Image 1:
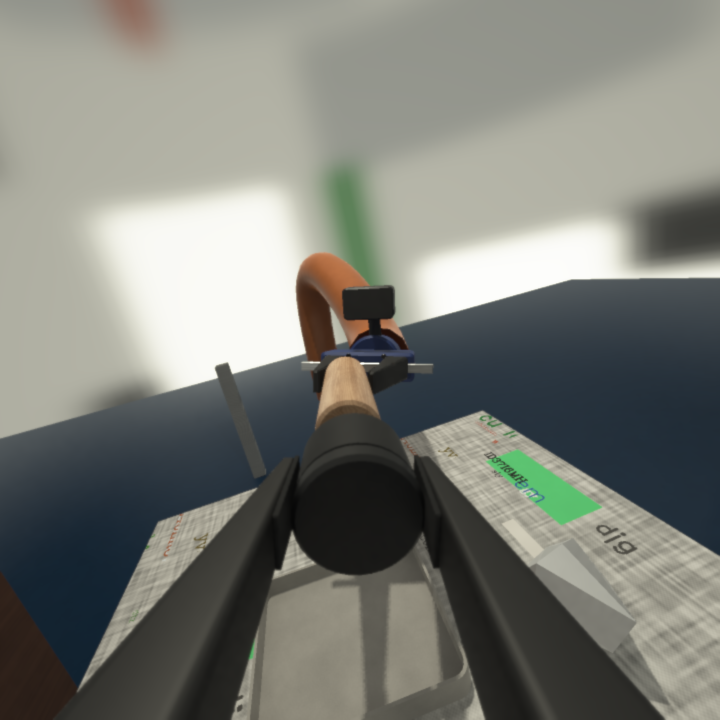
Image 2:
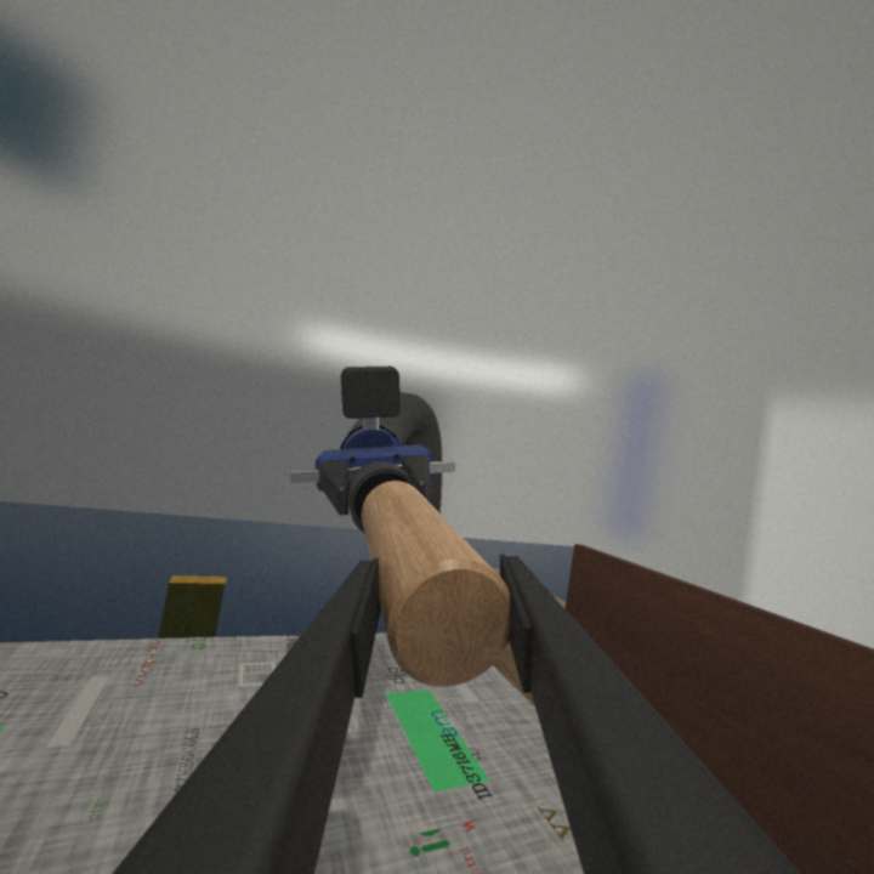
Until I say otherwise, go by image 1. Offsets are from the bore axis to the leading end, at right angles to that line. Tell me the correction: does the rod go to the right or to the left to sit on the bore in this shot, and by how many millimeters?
To the right, 1 millimeter

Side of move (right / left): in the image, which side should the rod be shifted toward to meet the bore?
Right

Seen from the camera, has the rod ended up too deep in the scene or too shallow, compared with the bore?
Too shallow

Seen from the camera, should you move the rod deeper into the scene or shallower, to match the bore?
Deeper

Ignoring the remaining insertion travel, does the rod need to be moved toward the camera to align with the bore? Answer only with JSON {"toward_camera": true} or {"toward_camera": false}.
{"toward_camera": false}
